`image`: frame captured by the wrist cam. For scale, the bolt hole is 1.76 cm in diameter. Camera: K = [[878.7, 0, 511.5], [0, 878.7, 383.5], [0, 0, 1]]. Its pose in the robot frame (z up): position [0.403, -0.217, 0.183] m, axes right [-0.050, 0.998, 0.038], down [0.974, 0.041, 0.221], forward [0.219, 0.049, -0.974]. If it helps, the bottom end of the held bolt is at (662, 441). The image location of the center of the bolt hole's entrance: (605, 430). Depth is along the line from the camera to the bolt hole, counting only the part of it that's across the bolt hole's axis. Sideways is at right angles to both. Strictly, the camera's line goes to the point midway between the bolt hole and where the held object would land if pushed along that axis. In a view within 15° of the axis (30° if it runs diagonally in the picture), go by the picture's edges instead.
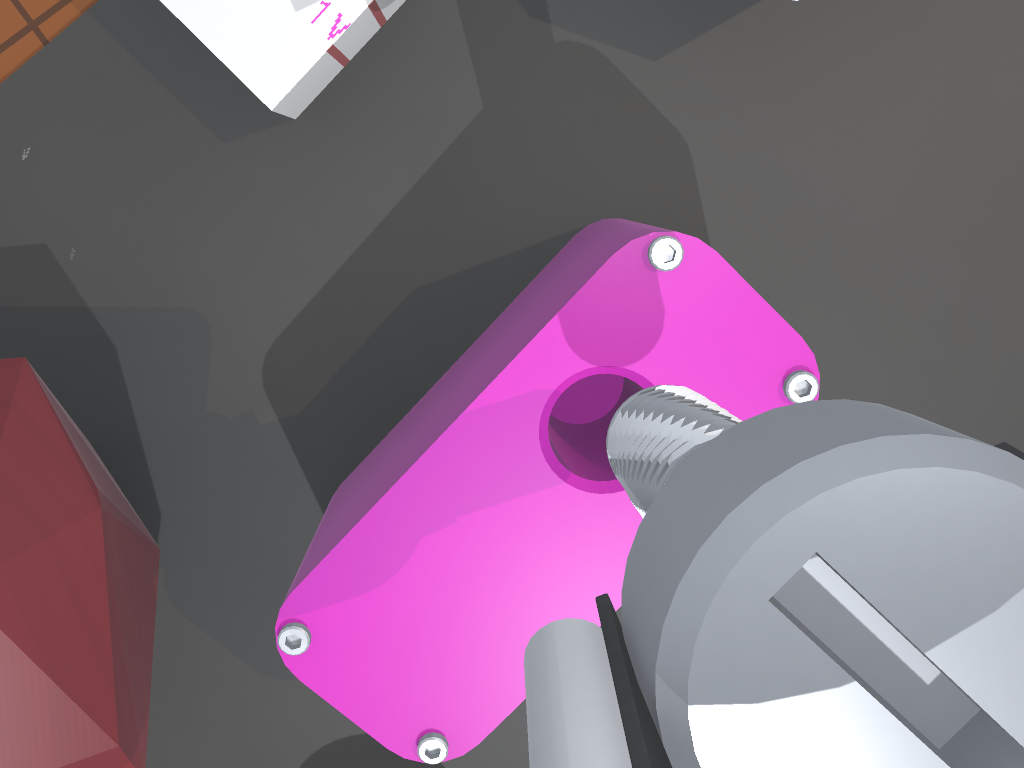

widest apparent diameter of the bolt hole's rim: 113 px
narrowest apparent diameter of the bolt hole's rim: 107 px
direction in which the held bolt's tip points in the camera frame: [-0.06, -0.17, 0.98]
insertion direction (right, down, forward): [-0.04, -0.22, 0.97]
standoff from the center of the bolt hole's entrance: 20.0 mm
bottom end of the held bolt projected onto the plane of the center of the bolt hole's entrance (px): (636, 404)
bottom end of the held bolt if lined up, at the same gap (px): (626, 472)

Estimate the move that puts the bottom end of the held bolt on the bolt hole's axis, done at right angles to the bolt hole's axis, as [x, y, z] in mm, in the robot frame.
[4.4, -4.5, 0.0]

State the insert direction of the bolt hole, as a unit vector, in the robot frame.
[0.00, 0.00, -1.00]

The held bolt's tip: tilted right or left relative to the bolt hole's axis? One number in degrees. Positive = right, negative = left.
-2.9

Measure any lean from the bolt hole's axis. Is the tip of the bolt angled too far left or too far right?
Too far left

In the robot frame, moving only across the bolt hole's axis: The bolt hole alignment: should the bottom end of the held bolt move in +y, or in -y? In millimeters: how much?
4.5 mm -y

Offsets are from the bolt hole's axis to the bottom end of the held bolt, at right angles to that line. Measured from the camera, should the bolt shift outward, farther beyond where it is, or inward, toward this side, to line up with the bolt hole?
Outward

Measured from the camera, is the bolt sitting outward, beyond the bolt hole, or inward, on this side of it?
Inward

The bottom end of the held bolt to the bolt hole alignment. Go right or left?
left

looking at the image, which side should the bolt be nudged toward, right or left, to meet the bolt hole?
left

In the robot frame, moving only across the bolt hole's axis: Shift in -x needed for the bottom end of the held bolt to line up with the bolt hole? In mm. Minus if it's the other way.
-4.4

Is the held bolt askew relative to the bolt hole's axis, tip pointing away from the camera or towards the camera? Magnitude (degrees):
2.0° away

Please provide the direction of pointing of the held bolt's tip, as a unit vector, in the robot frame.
[0.06, -0.02, -1.00]
